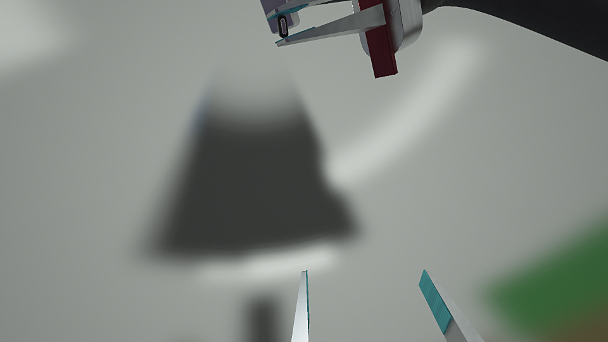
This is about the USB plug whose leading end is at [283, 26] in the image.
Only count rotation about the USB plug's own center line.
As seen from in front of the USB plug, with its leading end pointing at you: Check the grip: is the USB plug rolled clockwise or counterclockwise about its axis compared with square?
clockwise
